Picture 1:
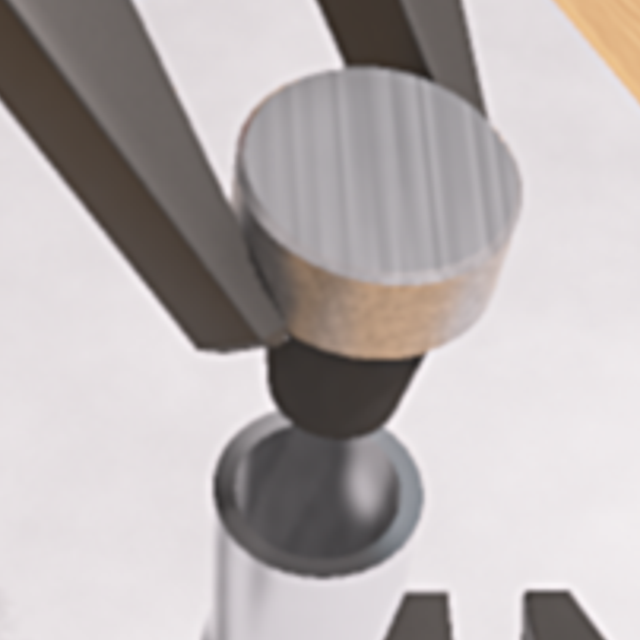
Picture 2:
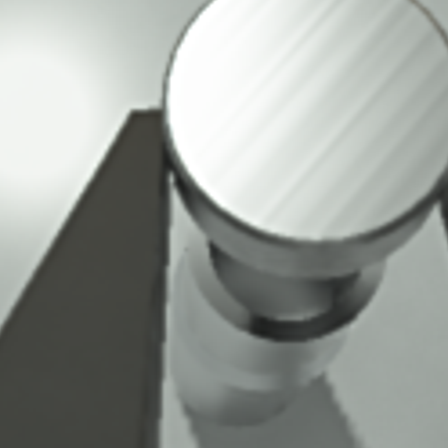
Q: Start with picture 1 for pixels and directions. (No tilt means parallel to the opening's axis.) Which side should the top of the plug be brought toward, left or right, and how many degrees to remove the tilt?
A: Left, 4°
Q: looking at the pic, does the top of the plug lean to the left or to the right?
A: right
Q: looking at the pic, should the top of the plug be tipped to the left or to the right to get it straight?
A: left
